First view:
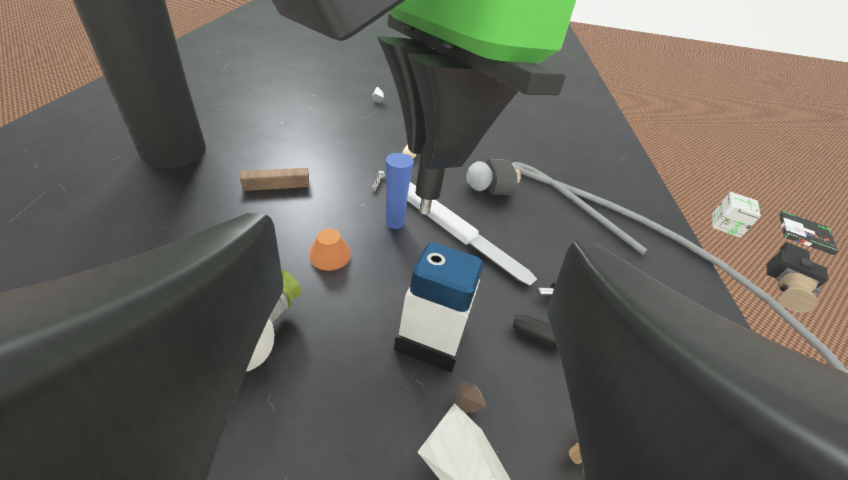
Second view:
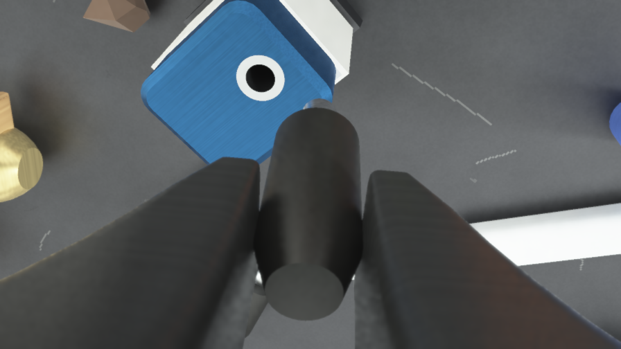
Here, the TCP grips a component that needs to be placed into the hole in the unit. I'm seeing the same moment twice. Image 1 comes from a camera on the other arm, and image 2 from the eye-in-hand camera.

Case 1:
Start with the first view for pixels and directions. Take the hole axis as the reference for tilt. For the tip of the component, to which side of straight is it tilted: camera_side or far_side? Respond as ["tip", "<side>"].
["tip", "camera_side"]

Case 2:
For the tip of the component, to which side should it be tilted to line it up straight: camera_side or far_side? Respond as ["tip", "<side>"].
["tip", "far_side"]

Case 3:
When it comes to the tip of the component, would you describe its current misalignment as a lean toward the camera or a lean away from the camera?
Toward

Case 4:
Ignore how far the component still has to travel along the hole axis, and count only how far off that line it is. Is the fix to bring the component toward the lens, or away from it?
Toward the lens, 9 mm.

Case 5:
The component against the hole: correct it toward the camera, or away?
toward the camera

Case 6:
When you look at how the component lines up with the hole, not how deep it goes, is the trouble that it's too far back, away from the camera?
Yes

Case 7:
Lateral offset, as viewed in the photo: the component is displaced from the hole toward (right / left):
Left

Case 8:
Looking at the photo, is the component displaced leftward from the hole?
Yes

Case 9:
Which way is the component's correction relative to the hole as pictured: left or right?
Right
